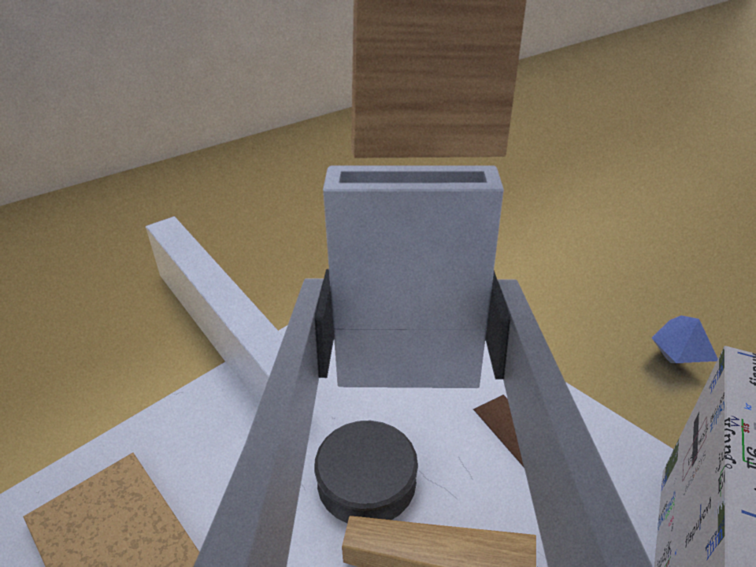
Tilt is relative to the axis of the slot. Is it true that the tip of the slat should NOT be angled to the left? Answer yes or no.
yes
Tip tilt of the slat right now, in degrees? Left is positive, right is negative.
+2.1°
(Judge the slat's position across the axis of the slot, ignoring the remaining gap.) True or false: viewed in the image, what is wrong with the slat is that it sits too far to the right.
True
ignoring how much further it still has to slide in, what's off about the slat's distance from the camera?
it's too close
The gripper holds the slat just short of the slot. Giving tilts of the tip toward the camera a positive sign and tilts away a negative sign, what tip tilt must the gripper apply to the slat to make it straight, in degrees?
-9.4°
